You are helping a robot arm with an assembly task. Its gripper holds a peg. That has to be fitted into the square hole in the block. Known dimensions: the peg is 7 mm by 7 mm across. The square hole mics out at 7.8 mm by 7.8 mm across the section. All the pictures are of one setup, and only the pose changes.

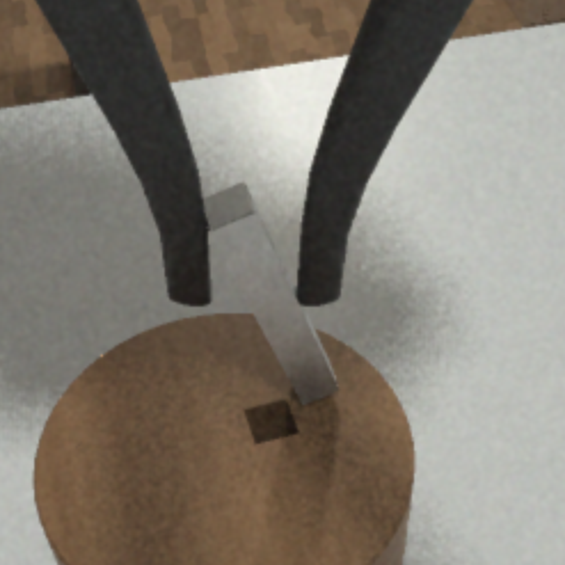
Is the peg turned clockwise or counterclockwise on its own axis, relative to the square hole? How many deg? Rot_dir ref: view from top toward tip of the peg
Clockwise, 3°
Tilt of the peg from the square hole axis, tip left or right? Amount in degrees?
Right, 16°
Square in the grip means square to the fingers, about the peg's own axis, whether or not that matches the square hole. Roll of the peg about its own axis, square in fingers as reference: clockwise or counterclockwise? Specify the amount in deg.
Counterclockwise, 14°
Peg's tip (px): (316, 383)
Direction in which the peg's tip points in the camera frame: [0.32, 0.54, 0.78]
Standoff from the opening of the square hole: 1 mm

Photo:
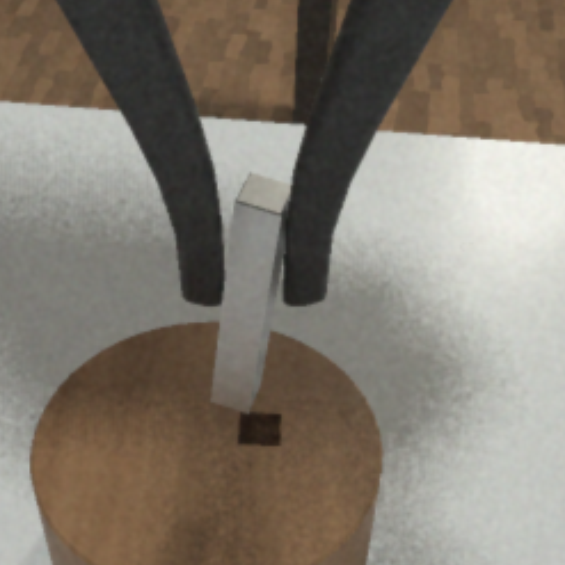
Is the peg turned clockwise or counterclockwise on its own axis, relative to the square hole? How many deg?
Clockwise, 16°
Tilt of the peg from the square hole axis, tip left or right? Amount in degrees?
Left, 5°
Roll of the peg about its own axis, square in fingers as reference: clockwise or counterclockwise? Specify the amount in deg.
Clockwise, 18°
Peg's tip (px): (235, 394)
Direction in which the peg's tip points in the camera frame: [-0.10, 0.62, 0.78]
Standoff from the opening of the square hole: 12 mm

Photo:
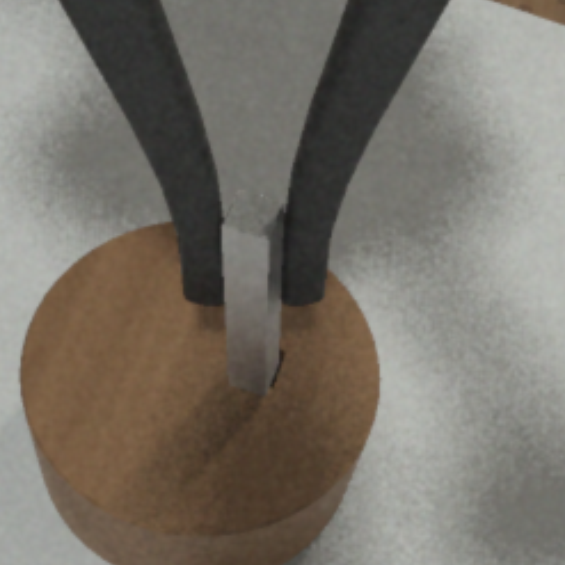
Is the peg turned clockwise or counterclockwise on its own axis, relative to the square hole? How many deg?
Clockwise, 2°
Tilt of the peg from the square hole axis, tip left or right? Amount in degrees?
Right, 4°
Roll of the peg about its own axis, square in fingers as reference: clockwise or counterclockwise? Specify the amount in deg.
Clockwise, 20°
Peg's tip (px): (253, 375)
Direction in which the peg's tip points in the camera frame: [0.00, 0.48, 0.88]
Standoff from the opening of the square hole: 0 mm

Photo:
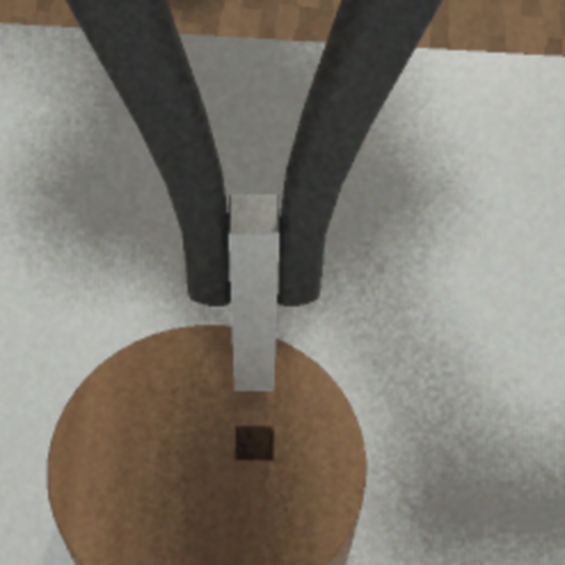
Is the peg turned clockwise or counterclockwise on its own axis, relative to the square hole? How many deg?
0°
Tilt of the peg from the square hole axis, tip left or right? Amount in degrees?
0°
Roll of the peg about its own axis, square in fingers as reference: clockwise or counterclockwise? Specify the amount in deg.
0°
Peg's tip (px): (254, 375)
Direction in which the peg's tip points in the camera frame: [0.00, 0.48, 0.88]
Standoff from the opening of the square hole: 29 mm
